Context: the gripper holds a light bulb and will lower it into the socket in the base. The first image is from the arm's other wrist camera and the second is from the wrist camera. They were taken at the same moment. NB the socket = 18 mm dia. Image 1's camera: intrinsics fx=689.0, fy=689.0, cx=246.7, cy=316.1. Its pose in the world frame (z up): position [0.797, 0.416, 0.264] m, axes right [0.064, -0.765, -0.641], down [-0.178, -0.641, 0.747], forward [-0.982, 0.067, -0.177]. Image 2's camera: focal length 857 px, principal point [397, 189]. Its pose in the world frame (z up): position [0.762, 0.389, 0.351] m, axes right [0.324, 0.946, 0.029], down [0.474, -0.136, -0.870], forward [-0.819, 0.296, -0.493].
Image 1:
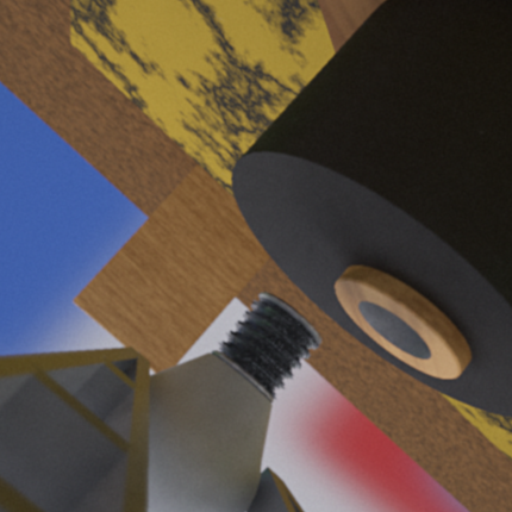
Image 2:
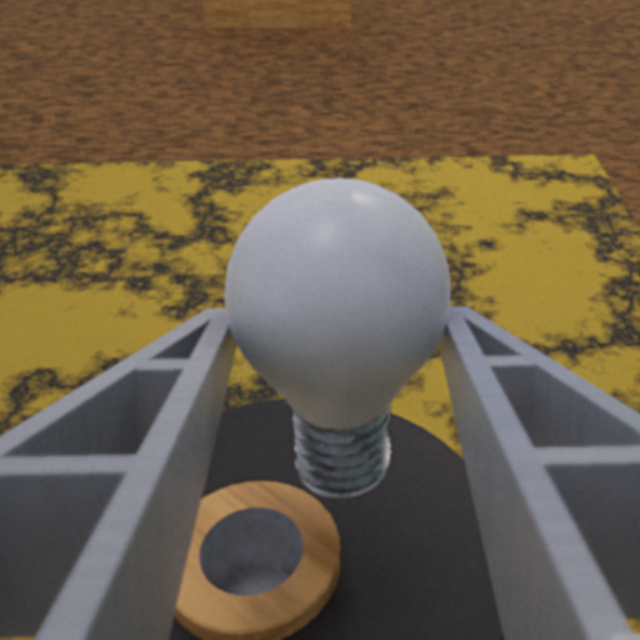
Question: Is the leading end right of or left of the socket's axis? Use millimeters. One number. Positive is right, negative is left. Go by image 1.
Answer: -18.0
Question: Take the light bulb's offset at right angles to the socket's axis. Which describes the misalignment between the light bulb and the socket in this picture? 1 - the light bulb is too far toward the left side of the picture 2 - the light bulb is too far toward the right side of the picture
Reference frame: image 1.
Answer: 1
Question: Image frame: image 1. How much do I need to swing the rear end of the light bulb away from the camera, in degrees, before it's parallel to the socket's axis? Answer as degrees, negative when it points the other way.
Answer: -1
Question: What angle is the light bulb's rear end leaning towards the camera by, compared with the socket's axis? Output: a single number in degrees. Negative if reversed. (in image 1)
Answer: -1
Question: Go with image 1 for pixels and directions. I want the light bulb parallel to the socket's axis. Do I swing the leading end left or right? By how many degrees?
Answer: 0 degrees
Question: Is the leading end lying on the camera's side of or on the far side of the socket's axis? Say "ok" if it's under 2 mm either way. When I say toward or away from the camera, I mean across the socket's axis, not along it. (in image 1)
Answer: far side
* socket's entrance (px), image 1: [394, 330]
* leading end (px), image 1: [292, 316]
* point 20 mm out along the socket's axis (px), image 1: [333, 406]
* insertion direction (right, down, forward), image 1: [0.64, -0.75, 0.18]
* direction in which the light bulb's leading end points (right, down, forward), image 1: [0.63, -0.76, 0.16]
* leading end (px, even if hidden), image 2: [343, 465]
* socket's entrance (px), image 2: [251, 549]
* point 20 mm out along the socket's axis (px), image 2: [244, 467]
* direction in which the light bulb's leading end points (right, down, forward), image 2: [-0.01, 0.88, 0.48]
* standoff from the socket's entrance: 10.3 mm
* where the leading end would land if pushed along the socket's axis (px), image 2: [343, 504]
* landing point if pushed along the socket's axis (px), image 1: [322, 279]
